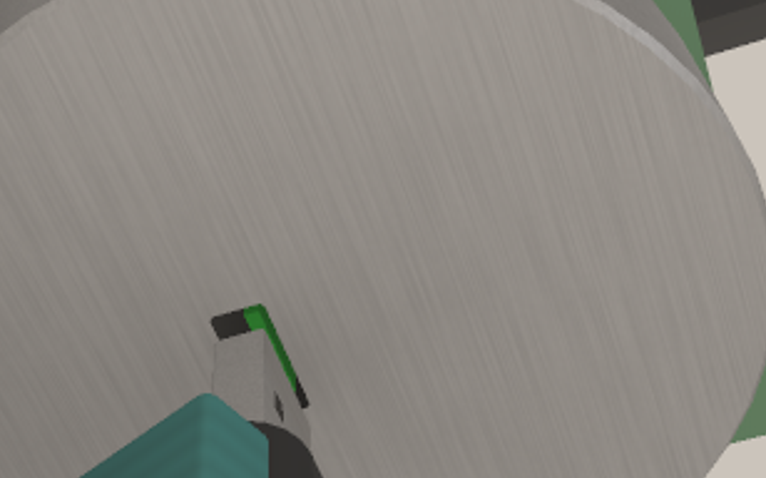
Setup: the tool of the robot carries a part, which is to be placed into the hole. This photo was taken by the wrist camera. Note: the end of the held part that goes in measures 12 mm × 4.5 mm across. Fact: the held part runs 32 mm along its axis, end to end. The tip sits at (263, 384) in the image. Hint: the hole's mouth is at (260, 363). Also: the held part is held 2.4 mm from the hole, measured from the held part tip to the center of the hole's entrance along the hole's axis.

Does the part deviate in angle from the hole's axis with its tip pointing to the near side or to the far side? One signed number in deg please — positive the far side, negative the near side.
-0.1

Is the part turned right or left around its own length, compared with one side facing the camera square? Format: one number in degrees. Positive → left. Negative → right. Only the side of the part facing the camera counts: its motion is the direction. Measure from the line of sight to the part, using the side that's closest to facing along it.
19.8
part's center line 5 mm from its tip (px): (263, 429)
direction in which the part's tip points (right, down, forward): [0.00, -0.43, 0.90]
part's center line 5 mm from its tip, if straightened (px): (263, 429)
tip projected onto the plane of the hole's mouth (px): (263, 363)
